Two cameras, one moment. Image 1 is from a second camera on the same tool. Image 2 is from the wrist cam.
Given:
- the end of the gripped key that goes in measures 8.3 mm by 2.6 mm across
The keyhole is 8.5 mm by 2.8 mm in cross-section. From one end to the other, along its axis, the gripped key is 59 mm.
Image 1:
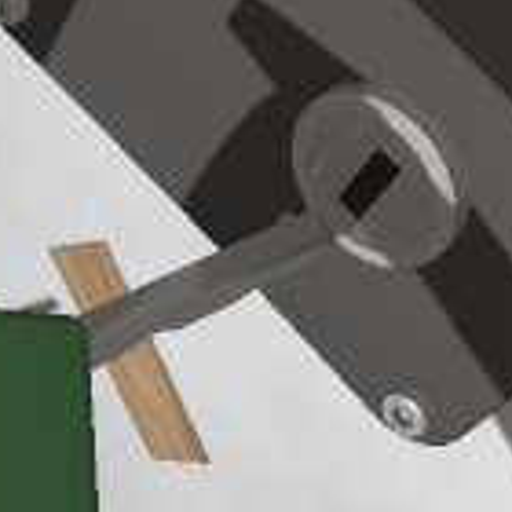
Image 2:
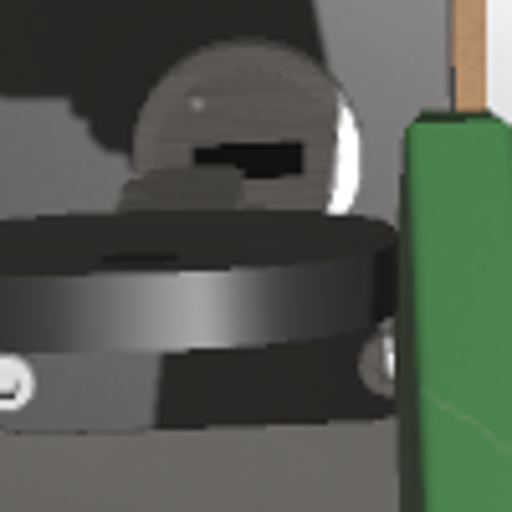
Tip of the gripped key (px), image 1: [322, 234]
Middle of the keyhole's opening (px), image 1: [368, 184]
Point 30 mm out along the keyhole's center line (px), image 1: [151, 360]
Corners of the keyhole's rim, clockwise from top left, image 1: [379, 147], [402, 170], [358, 220], [336, 198]
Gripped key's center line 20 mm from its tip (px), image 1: [153, 313]
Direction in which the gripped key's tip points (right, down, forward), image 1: [0.81, -0.41, 0.42]
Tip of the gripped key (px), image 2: [189, 183]
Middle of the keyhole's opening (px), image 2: [248, 161]
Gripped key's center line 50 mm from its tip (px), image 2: [145, 284]
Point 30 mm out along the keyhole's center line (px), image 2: [239, 294]
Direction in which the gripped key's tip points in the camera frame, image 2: [-0.03, -0.16, 0.99]
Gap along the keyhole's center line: 4 mm
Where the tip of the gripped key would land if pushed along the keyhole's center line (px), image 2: [191, 166]
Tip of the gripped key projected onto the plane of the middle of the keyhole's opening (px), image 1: [349, 211]
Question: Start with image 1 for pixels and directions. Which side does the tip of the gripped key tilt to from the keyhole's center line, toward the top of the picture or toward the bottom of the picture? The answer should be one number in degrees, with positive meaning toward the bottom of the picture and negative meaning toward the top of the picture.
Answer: 11
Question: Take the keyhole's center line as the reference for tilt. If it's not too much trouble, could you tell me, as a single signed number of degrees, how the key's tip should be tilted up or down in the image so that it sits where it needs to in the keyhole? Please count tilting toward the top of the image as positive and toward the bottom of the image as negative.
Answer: +11°
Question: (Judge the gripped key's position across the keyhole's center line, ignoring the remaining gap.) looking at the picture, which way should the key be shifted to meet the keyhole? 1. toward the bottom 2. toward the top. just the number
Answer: 2
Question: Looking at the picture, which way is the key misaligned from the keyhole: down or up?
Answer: Down
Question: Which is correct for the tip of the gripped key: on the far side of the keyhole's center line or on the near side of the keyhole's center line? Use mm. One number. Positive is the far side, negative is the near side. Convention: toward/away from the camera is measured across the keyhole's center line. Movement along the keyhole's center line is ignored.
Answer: 4
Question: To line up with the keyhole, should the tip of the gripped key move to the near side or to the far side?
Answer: Near side
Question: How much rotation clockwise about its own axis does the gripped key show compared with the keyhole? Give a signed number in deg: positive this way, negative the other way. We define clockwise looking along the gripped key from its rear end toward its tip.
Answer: 1
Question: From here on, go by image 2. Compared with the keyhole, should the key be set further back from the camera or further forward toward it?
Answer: Further forward
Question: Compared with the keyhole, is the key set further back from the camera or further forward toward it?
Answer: Further back
